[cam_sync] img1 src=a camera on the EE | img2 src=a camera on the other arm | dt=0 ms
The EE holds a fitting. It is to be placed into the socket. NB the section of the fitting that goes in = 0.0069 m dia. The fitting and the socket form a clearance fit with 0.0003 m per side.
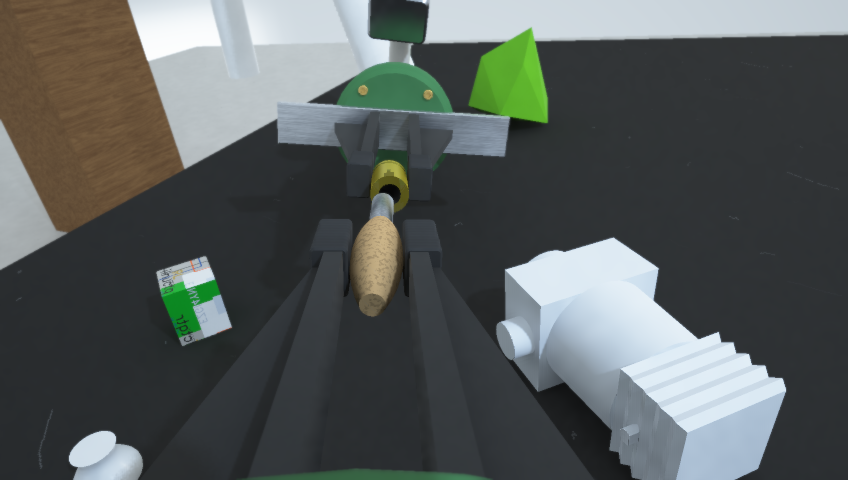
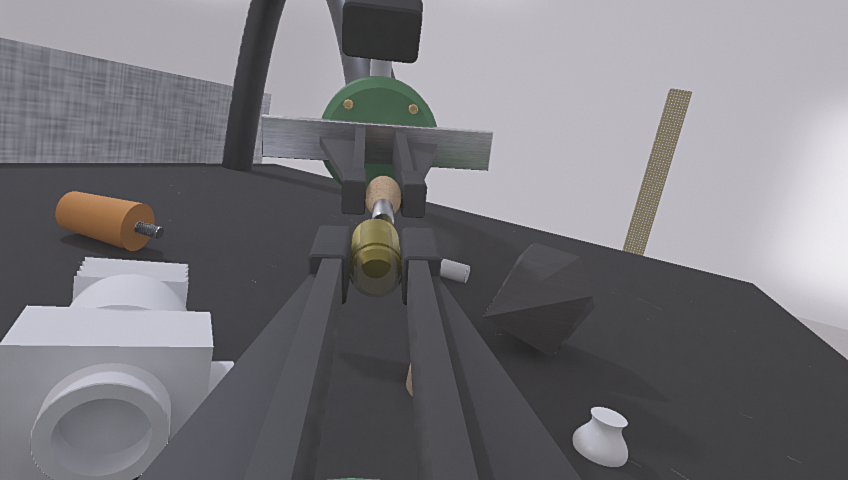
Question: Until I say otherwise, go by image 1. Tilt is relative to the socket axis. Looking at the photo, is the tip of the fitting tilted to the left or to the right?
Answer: To the right.
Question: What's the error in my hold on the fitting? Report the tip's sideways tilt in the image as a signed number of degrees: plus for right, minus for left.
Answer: 2.1°
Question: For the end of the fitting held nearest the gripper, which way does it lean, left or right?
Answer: left
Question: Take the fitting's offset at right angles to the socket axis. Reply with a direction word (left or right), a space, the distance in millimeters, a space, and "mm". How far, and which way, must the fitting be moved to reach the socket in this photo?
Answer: right 2.2 mm
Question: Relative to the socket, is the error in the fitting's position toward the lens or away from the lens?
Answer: Toward the lens
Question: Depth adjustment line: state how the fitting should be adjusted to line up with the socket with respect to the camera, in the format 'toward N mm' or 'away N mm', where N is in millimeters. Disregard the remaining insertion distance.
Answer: away 1.2 mm
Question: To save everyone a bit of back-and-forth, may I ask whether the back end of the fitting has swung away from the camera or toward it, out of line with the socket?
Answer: Away
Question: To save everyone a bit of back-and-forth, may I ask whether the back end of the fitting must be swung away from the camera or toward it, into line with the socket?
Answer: Toward
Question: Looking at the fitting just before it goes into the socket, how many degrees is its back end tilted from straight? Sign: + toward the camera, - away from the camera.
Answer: -4.0°
